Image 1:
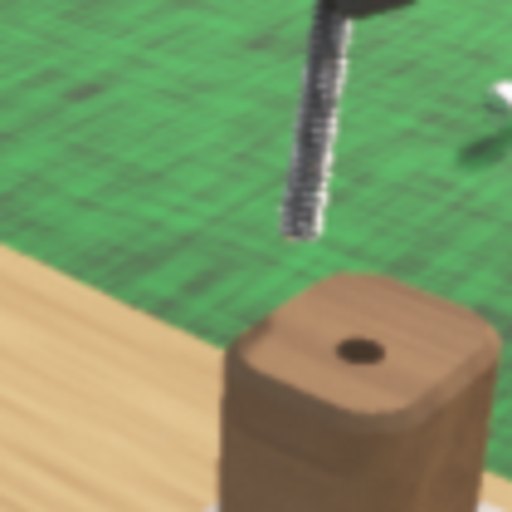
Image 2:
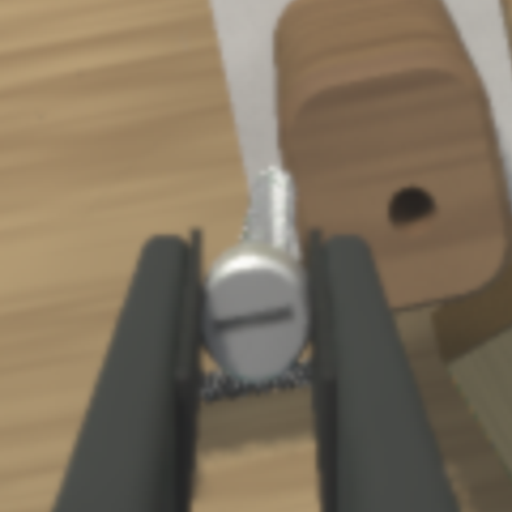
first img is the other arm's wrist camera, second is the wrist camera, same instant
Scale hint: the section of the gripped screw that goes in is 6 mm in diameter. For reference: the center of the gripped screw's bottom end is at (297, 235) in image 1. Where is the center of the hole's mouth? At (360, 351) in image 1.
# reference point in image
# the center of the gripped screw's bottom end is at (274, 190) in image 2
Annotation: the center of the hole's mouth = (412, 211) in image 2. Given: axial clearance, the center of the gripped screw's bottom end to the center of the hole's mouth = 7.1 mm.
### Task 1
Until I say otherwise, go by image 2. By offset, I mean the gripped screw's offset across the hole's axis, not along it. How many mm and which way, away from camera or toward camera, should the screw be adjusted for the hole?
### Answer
8.8 mm away from the camera.
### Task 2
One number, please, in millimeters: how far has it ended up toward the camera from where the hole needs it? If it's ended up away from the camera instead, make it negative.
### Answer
+8.8 mm
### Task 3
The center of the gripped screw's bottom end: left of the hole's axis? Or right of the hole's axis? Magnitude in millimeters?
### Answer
18.1 mm left
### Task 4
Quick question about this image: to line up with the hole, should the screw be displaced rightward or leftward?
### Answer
It should be displaced rightward.
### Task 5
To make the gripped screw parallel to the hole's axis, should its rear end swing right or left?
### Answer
right
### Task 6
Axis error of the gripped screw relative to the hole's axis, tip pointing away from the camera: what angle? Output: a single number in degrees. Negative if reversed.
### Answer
+10
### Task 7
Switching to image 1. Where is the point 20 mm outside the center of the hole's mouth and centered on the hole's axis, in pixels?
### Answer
(372, 217)
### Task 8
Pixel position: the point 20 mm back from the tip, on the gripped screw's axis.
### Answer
(319, 97)
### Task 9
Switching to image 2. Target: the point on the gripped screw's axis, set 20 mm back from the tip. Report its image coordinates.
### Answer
(266, 239)
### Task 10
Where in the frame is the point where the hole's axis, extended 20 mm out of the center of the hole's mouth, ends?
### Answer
(432, 287)
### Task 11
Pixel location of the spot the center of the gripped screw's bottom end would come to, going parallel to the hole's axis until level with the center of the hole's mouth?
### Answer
(273, 167)
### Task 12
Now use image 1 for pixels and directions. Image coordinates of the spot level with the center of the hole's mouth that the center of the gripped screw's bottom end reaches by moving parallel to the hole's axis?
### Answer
(294, 279)
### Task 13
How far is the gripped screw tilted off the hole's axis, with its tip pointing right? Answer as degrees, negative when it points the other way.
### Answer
-4
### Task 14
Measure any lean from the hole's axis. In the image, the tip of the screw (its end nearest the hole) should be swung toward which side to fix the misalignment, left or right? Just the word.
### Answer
right
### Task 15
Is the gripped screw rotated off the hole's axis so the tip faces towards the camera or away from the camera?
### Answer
towards
